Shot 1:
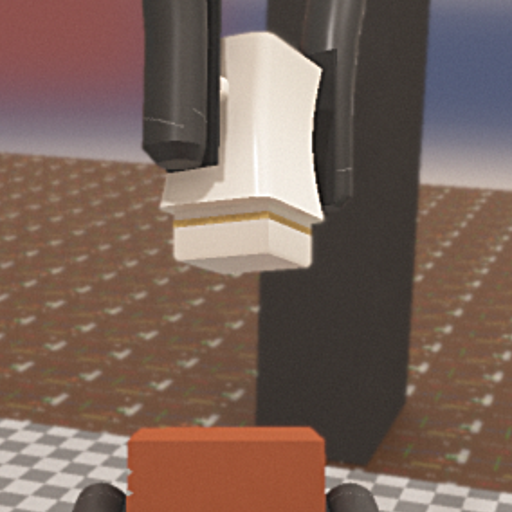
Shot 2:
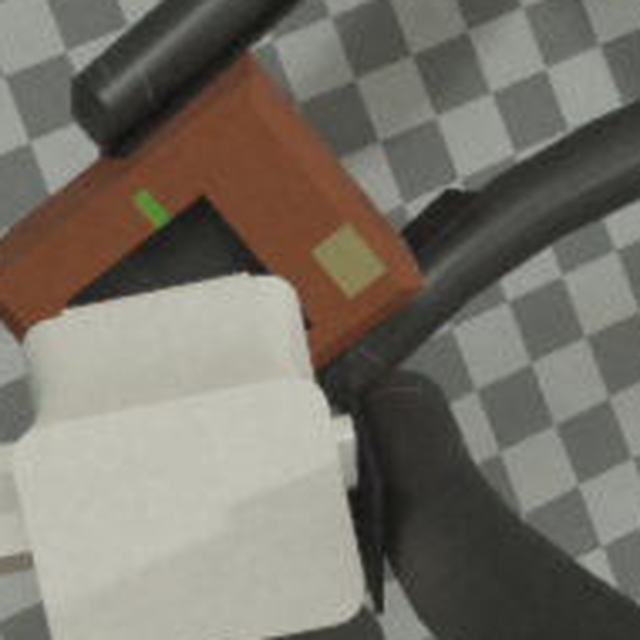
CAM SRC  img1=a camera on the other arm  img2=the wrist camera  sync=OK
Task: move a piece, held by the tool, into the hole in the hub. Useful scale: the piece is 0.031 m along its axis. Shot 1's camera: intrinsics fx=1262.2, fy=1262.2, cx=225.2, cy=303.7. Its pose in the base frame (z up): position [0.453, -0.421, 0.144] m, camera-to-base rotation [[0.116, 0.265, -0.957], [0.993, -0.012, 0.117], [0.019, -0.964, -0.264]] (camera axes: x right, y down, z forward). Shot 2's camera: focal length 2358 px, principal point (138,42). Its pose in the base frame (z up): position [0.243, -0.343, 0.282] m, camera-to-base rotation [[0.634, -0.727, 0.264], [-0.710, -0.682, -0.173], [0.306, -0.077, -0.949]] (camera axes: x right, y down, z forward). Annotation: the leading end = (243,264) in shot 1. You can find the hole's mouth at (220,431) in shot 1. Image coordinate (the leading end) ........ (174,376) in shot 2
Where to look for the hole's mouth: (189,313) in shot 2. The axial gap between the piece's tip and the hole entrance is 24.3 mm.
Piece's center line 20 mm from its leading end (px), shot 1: (243,130)
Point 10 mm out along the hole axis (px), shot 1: (220,361)
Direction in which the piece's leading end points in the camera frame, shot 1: [0.00, 0.99, -0.13]
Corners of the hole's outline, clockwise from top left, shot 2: (64,302), (203,192), (314,325), (176,432)
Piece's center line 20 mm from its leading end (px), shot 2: (183,468)
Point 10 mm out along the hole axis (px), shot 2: (194,349)
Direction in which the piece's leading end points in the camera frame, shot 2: [-0.02, -0.19, 0.98]
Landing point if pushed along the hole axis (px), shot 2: (165,287)
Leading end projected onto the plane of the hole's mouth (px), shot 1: (244,431)
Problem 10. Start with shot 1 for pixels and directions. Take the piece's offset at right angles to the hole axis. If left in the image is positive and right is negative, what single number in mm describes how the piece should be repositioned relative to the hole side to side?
+3 mm
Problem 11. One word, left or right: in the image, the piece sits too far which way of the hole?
right
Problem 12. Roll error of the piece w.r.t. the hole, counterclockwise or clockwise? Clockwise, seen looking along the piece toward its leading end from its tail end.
Clockwise
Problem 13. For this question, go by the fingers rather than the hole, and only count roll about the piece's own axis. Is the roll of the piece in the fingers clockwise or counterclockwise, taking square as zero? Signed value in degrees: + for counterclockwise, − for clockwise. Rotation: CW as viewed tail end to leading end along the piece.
+10.1
